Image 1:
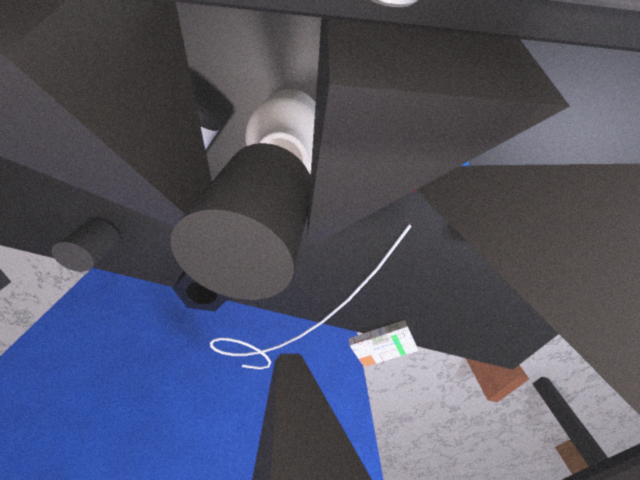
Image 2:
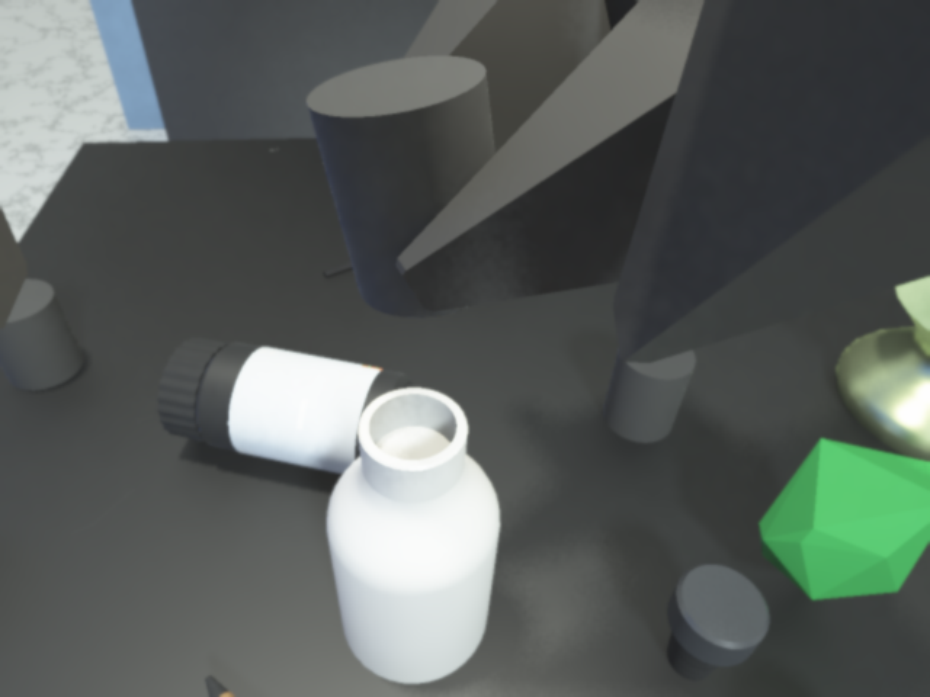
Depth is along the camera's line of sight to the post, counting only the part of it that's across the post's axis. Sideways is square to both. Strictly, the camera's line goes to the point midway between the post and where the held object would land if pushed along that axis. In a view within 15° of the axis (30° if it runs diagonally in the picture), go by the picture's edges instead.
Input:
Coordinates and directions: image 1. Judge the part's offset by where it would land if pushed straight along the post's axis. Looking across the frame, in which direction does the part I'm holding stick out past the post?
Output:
To the left.
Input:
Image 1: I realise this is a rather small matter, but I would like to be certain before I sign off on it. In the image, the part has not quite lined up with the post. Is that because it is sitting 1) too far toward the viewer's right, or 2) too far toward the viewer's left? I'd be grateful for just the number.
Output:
2
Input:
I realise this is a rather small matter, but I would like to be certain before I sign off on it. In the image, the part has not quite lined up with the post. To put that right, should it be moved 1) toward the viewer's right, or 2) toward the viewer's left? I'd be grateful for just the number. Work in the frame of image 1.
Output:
1
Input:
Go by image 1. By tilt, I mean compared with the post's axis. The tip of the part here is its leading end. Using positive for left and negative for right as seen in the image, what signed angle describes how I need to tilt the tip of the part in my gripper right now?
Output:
5°
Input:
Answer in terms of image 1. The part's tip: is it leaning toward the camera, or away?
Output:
toward
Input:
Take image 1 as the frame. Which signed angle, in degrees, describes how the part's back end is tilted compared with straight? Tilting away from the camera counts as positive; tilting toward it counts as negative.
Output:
+10°
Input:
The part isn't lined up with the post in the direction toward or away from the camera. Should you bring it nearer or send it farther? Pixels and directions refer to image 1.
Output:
Farther
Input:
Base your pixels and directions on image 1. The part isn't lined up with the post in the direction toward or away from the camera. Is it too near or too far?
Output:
Too near
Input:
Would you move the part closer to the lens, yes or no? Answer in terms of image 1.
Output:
No
